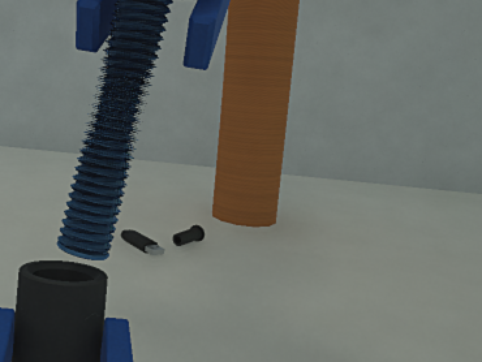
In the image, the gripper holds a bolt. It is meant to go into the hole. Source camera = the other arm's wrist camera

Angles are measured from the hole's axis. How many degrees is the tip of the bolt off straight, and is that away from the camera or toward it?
3°, away from the camera
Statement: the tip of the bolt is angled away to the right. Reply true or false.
false
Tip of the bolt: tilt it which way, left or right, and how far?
9° to the right
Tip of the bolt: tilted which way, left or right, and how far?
9° to the left
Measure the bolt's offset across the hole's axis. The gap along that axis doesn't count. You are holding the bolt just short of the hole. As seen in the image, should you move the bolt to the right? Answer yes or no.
No
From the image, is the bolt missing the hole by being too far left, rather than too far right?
No
